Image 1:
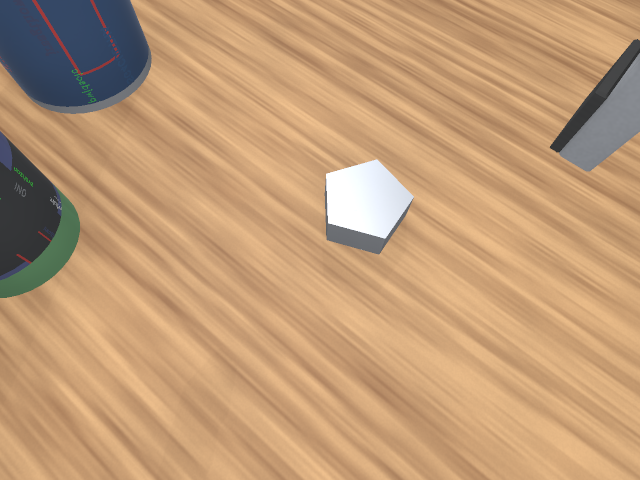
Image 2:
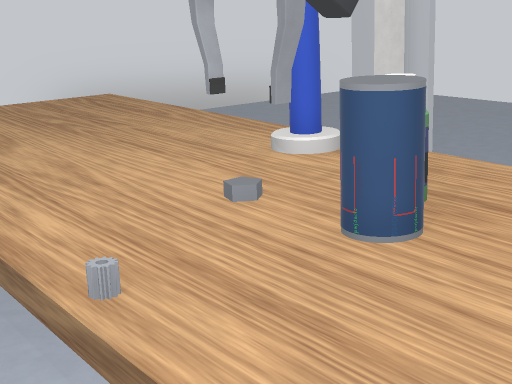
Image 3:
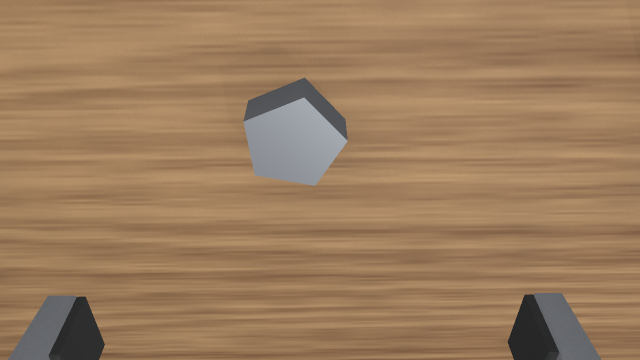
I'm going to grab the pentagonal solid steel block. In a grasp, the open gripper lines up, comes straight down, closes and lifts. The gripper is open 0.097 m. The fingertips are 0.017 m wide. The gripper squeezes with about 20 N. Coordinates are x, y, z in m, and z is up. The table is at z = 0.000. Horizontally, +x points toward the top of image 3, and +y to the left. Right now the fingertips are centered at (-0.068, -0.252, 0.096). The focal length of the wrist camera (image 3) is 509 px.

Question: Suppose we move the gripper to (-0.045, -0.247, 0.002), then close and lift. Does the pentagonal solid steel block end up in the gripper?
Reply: No.

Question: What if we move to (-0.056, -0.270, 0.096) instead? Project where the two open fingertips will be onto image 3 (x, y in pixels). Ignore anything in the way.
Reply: (169, 284) and (613, 282)

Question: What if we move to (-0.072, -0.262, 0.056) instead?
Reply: (181, 218) and (503, 217)

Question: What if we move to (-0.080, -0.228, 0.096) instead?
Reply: (13, 353) and (408, 350)

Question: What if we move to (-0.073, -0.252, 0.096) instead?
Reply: (101, 333) and (510, 330)
